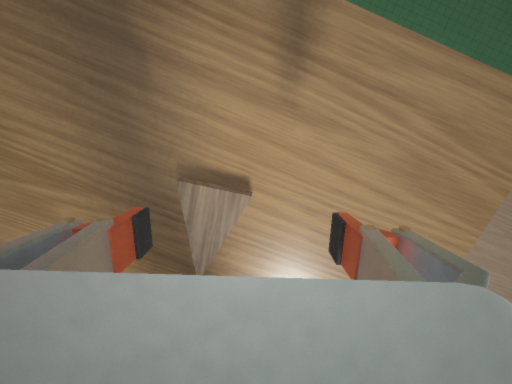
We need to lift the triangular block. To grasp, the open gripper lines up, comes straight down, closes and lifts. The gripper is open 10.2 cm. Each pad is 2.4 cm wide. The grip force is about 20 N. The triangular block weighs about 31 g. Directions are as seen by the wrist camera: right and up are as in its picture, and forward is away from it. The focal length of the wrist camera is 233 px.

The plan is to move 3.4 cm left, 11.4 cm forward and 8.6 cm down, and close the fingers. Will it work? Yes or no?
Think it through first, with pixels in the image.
Open fingertips: (167, 291) and (263, 294)
Their height above the table: 0.4 cm
Way in: clear.
Between the pads: nothing. They close 0.8 cm to the side of it.
Answer: No

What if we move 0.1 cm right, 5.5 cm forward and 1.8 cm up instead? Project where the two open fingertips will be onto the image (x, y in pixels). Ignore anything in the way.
(183, 194) and (309, 197)

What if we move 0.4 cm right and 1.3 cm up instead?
(158, 205) and (337, 209)
